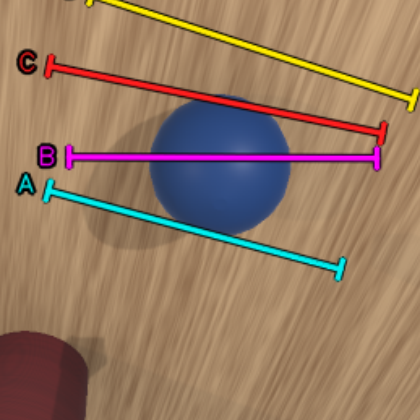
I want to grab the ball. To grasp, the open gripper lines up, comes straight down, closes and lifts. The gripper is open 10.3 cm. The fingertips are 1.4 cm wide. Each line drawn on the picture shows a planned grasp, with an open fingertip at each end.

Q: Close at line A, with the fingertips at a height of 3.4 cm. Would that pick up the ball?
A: No
